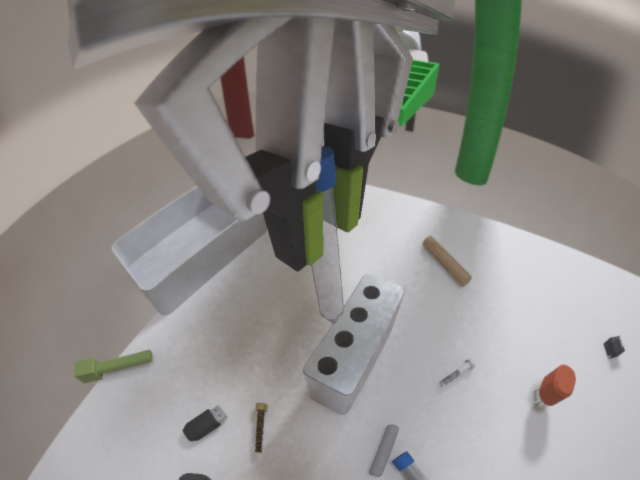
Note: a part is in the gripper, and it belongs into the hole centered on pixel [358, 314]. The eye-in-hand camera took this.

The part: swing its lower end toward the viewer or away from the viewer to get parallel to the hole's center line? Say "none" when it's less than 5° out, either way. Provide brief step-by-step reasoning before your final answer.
If it were straight, the part would be seen about 31° from end-on
It's seen about 34° from end-on
Its back end leans 34 - 31 = 3° away from the viewer, so its lower end points toward the viewer
Answer: none

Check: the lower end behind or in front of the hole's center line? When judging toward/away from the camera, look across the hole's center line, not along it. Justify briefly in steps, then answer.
Lower end at (333, 321), hole at (358, 314)
Gap along the axis ≈ 43.0 mm
Pushed straight in, it lands at (332, 357)
Its miss has a component of 45.6 px toward the viewer
Scale that way ≈ 1.4 px/mm
Offset = 45.6 / 1.4 = 32.6 mm
Answer: In front

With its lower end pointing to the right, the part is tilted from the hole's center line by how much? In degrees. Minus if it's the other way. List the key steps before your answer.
Lower end at (333, 321)
30 mm back along its center line: (327, 277)
If it were straight, that would be at (333, 280)
The difference has a component of 7.0 px to the left
At about 2.65 px/mm, that's 7.0 / 2.65 = 2.6 mm
Its back end leans asin(2.6 / 30) = 5° that way, so its lower end points to the right
Answer: 5
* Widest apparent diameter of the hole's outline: 18 px
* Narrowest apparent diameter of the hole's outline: 15 px
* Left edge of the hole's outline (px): (349, 313)
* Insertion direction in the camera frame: [0.03, 0.74, 0.67]
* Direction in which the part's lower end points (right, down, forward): [0.11, 0.78, 0.62]
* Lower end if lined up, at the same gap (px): (364, 271)
